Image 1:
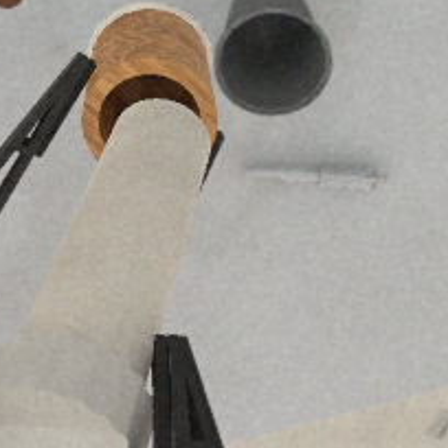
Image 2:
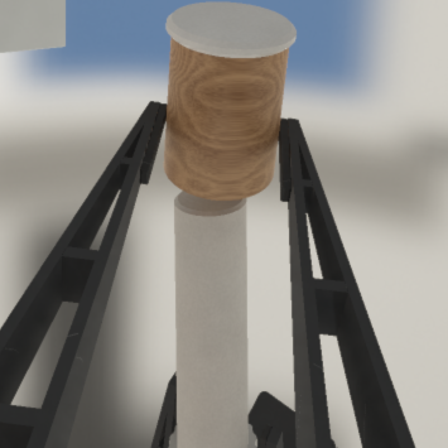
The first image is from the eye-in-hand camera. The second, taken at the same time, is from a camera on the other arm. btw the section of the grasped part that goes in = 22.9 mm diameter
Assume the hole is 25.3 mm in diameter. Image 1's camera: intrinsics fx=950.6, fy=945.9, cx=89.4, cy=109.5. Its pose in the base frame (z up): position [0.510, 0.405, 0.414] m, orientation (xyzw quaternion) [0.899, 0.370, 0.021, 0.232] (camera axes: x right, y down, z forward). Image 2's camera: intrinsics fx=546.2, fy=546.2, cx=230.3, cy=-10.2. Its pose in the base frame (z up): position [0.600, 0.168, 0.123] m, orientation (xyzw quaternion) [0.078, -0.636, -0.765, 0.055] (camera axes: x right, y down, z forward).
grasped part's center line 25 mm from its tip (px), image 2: (211, 273)
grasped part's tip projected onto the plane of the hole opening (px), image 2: (213, 159)
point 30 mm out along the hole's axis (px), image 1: (149, 175)
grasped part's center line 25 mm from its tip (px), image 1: (140, 200)

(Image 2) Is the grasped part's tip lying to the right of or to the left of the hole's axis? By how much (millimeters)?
2 mm left

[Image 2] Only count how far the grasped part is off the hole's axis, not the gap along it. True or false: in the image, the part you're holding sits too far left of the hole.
True

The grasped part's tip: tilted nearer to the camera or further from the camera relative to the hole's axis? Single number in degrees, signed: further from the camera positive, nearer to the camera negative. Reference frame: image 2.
13

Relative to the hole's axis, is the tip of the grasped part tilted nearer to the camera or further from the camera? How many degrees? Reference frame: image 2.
13° further
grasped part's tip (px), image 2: (210, 196)

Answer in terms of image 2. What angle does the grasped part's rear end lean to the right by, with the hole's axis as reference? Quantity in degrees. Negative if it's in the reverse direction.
5

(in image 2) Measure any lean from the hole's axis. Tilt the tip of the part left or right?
Right
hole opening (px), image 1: (149, 122)
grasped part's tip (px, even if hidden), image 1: (162, 139)
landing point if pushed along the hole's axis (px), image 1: (161, 117)
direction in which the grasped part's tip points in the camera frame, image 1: [0.25, -0.49, 0.83]
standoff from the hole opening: 13 mm

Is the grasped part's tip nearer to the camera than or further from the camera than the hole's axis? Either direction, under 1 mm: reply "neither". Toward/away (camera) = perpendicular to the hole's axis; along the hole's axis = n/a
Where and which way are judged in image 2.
further

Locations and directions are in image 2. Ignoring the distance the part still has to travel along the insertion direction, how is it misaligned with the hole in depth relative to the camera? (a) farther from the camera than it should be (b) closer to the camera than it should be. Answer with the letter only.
a
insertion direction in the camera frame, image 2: [0.08, -0.96, -0.27]
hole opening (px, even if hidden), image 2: (219, 165)
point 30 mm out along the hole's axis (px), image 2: (211, 247)
